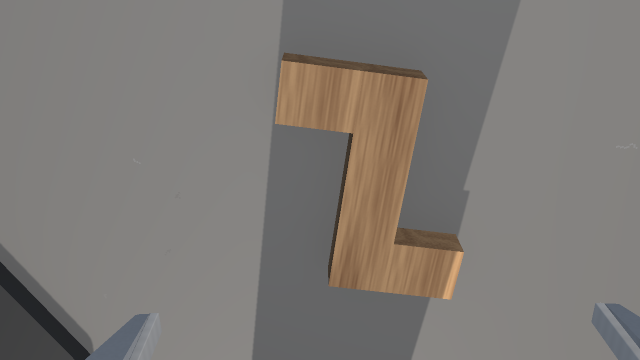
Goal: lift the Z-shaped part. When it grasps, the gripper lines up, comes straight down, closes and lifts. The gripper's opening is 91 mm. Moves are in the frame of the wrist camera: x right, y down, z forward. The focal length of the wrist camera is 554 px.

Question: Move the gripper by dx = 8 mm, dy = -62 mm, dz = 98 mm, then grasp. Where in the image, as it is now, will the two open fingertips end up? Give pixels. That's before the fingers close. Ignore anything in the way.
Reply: [254, 96] and [489, 90]

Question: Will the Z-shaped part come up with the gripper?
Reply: Yes

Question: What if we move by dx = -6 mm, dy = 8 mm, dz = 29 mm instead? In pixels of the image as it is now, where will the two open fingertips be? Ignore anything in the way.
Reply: [171, 322] and [516, 314]

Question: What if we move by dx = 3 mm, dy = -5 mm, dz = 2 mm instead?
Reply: [178, 295] and [603, 285]
